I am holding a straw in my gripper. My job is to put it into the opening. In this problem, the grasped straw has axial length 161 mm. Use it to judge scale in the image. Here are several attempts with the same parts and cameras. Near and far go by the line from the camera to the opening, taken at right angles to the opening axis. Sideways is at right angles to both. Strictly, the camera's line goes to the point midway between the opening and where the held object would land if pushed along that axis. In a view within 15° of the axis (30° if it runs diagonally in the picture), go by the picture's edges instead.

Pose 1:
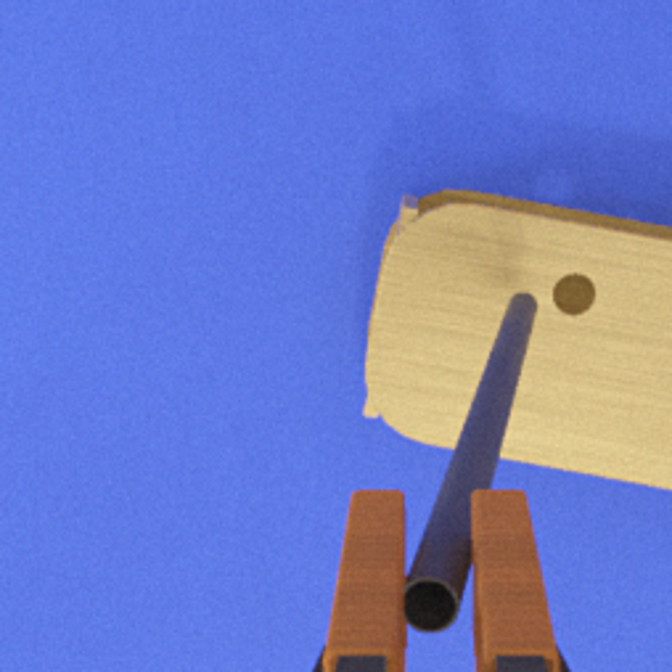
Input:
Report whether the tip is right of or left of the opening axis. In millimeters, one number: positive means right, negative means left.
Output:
-12
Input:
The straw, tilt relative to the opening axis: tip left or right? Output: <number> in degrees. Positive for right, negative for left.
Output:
8
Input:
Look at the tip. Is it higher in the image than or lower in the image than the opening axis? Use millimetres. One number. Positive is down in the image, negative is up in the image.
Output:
0
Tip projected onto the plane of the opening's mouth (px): (516, 293)

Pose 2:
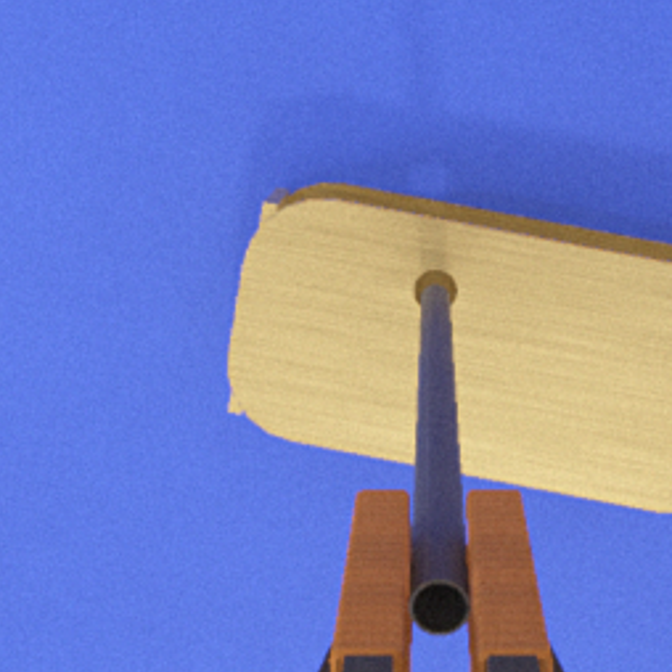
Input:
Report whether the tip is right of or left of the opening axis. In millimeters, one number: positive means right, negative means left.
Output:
0
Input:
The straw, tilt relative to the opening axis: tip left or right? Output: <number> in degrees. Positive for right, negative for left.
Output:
0
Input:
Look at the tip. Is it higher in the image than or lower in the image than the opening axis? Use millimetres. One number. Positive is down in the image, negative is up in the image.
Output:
0
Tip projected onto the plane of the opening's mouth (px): (435, 291)

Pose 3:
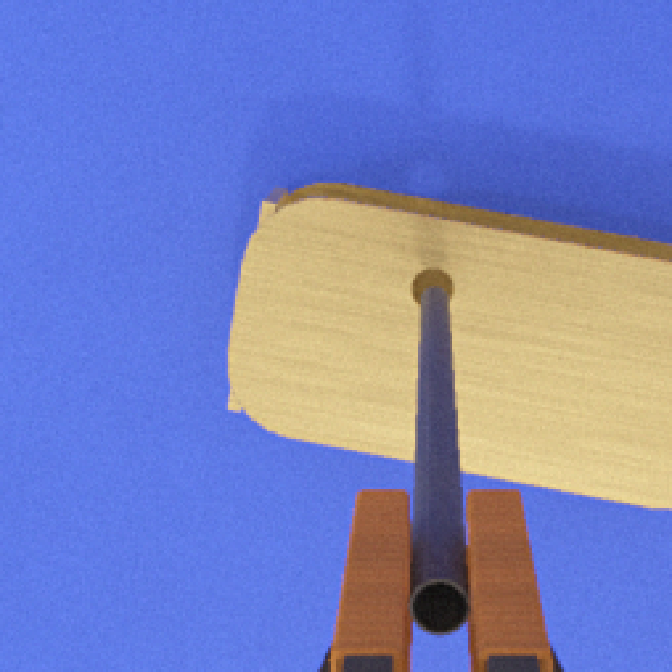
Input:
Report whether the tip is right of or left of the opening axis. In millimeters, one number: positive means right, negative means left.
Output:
0
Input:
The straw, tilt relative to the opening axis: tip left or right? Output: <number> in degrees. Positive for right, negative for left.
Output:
0
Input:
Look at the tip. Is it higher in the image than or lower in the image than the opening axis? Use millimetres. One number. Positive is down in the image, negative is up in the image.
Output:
0
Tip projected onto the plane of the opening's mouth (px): (434, 290)

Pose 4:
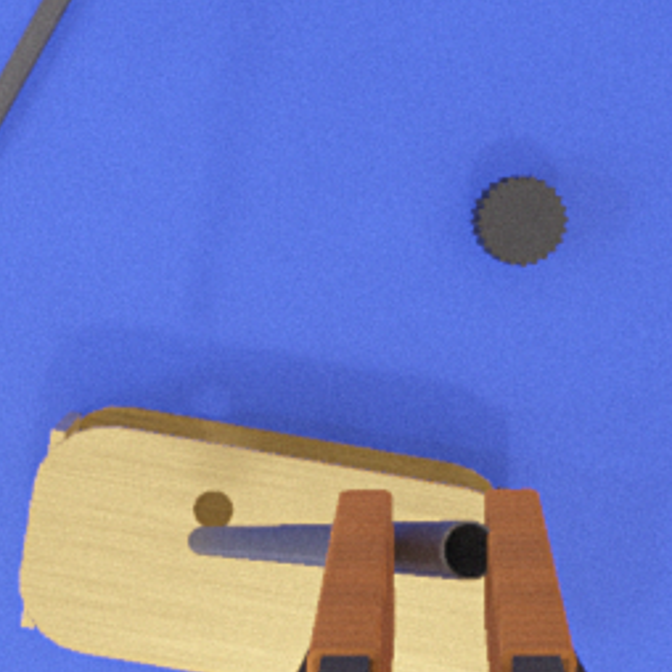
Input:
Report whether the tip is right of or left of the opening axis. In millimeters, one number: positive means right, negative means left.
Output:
-1
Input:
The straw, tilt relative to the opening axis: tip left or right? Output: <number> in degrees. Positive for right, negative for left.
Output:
-12
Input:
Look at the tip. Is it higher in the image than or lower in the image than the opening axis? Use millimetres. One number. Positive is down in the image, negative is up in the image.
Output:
-1
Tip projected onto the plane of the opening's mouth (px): (209, 507)

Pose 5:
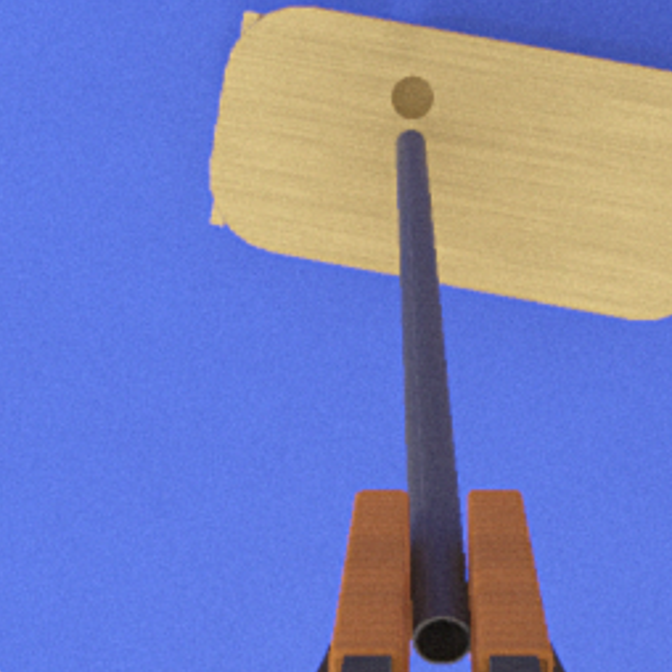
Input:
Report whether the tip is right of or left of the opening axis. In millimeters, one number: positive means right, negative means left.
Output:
0
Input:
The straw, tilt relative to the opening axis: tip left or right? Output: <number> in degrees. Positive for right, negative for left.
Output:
-2
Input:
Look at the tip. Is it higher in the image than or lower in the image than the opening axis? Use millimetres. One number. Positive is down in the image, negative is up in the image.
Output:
8
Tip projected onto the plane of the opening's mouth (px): (412, 134)

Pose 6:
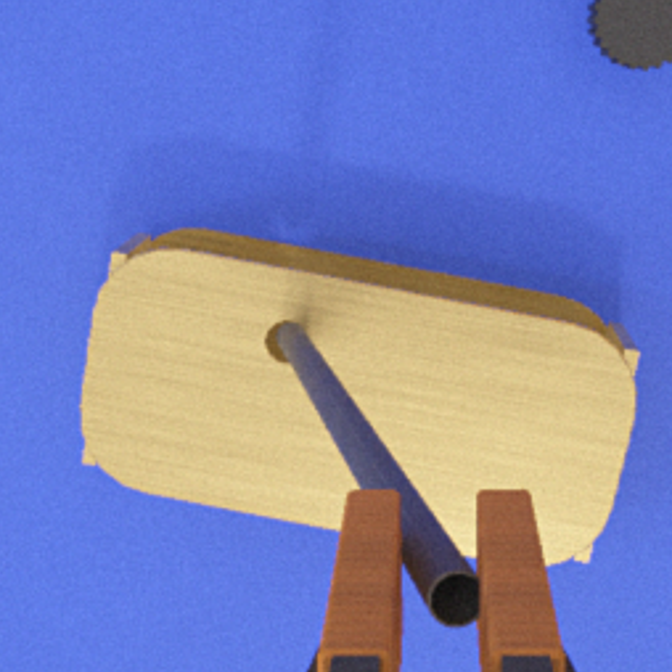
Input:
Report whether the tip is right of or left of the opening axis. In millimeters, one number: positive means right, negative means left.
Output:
1
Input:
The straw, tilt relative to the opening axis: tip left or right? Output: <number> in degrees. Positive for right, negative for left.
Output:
-11
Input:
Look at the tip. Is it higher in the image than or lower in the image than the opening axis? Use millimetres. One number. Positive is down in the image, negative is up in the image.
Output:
-1
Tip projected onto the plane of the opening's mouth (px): (291, 335)

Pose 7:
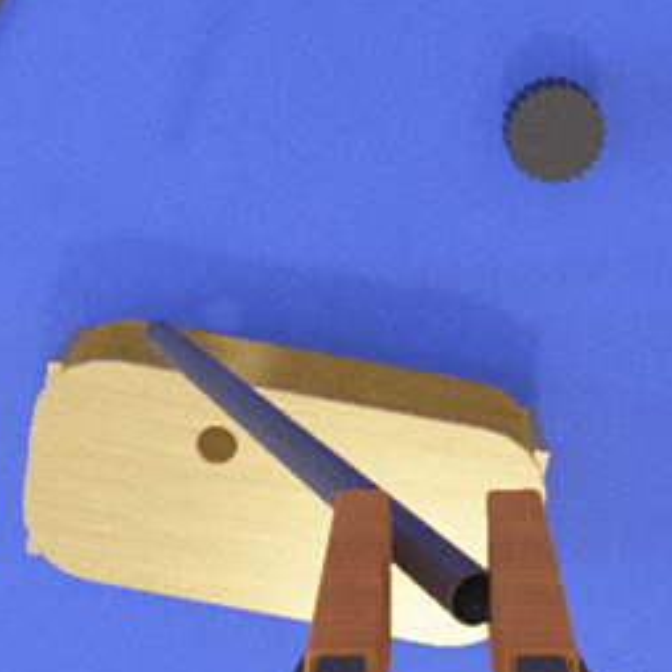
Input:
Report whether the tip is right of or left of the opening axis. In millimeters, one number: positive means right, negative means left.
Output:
-20
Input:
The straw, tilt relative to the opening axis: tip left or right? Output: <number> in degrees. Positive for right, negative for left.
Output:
-16
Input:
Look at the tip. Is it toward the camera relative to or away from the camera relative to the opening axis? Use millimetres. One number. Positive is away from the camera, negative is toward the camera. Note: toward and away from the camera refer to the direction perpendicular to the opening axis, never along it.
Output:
-24
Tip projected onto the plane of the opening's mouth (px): (170, 313)

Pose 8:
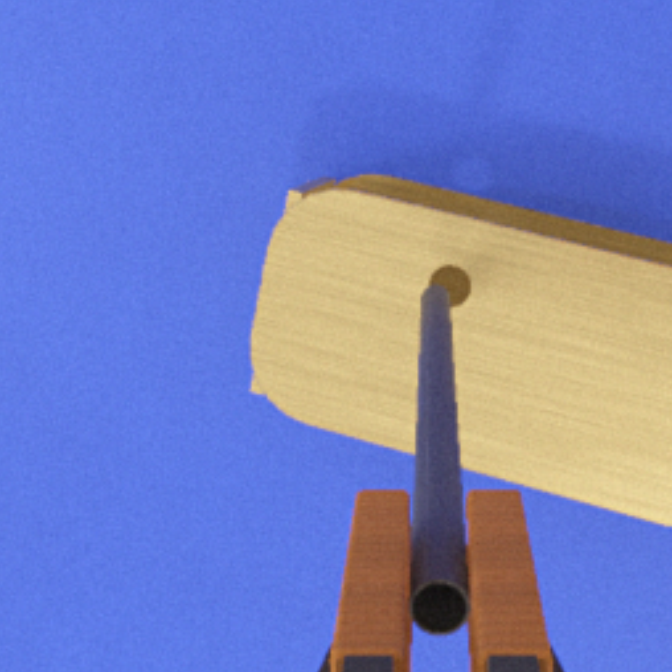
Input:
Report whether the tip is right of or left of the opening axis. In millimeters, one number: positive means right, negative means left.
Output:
-1
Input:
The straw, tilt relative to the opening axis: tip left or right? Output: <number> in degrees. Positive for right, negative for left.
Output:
-11
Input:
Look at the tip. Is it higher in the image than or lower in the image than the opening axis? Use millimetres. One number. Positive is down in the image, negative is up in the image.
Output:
1
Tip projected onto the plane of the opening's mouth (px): (446, 288)
